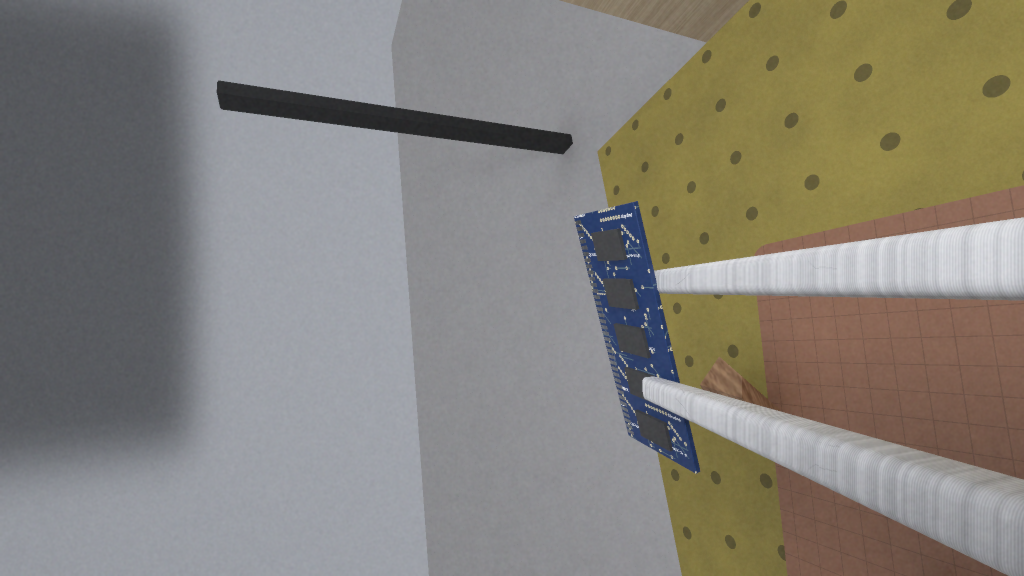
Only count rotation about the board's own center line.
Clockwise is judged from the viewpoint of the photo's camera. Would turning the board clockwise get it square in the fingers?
yes

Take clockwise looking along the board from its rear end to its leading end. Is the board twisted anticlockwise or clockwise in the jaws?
anticlockwise

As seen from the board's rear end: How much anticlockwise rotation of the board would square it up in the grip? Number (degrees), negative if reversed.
-17

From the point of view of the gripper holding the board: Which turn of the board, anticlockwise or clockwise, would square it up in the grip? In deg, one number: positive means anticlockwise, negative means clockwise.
-17
